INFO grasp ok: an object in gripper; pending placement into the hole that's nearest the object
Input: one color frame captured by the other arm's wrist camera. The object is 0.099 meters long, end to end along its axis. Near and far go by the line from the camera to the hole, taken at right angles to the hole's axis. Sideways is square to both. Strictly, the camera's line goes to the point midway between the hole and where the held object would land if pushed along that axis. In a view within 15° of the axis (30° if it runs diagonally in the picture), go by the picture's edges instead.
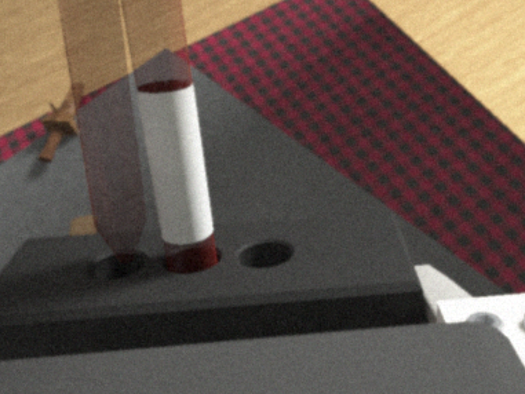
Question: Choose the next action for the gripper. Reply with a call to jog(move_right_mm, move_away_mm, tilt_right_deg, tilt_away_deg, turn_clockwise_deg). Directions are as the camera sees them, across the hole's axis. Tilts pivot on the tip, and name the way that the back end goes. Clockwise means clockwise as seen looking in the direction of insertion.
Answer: jog(-1.6, -0.3, -3, -1, 0)
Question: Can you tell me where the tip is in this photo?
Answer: (126, 260)
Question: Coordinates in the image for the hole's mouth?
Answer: (116, 264)
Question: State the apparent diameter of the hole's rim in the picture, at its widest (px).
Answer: 59 px
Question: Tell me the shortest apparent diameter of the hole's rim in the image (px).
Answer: 25 px
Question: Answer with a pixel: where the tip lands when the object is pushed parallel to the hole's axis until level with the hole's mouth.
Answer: (126, 261)
